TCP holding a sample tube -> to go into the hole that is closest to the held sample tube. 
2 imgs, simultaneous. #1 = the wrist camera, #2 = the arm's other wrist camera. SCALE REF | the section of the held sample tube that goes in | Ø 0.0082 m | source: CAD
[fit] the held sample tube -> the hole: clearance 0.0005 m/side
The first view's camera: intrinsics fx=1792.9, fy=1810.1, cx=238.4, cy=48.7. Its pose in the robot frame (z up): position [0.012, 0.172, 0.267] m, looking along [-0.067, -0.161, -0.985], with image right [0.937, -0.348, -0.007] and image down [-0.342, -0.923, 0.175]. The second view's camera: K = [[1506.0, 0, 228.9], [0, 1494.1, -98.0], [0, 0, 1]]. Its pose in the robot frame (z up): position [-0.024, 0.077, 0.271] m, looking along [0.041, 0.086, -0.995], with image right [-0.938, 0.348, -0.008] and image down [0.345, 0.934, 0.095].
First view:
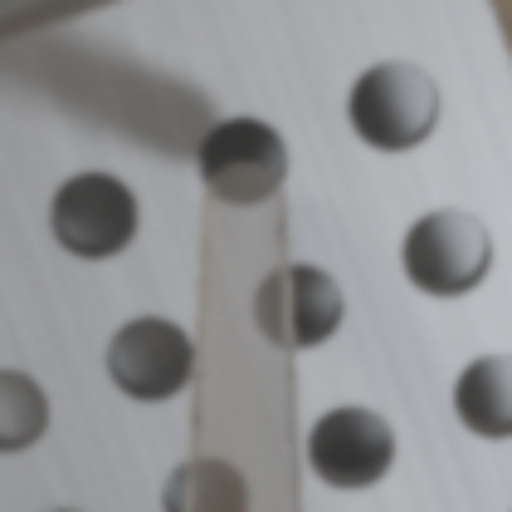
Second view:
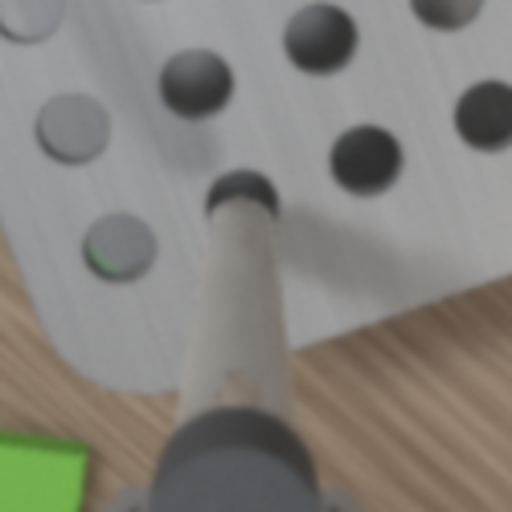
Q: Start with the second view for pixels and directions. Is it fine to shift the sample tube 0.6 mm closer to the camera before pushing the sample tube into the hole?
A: Not yet. That move goes the wrong way. Swing the sample tube's back end 8° farther from the camera, pivoting on its tip. Move the sample tube 0.6 mm farther from the camera. Then guide it straight in.
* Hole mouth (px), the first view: (242, 161)
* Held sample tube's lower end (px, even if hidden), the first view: (244, 197)
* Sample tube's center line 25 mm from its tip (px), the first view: (244, 314)
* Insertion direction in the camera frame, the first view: [0.01, -0.17, 0.98]
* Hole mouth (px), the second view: (242, 205)
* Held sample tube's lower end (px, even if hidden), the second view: (240, 230)
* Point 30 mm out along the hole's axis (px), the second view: (242, 287)
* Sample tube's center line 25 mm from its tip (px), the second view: (239, 271)
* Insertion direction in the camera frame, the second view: [0.01, -0.09, 1.00]
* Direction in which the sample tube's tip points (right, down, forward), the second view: [0.01, 0.05, 1.00]
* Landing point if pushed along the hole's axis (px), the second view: (240, 200)
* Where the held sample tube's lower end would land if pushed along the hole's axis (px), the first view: (245, 167)
